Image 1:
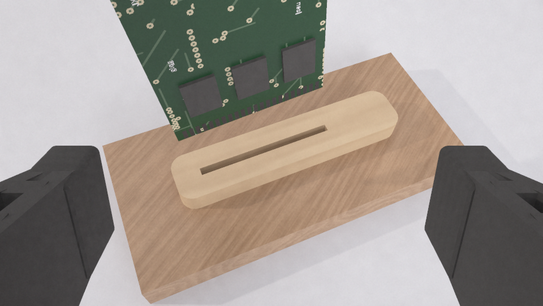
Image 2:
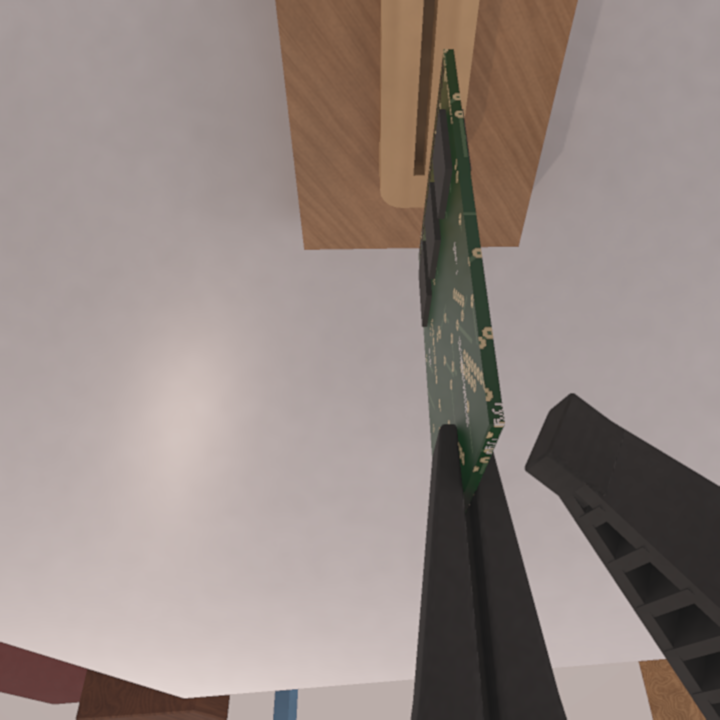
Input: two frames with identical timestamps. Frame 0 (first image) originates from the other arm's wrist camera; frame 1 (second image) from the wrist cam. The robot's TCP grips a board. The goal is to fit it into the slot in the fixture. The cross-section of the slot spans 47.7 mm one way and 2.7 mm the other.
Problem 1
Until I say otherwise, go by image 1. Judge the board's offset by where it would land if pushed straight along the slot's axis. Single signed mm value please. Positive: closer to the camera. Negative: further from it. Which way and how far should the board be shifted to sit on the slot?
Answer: -2

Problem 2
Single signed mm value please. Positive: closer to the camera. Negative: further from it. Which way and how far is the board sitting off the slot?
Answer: 2

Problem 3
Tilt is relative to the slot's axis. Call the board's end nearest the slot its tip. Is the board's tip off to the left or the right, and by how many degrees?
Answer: The right, 5°

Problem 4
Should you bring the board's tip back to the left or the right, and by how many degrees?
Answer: The left, 5°

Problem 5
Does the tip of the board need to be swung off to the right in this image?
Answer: No.

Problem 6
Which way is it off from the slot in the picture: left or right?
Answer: Left

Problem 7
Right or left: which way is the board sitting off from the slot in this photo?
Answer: left

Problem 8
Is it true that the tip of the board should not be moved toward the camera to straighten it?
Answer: No
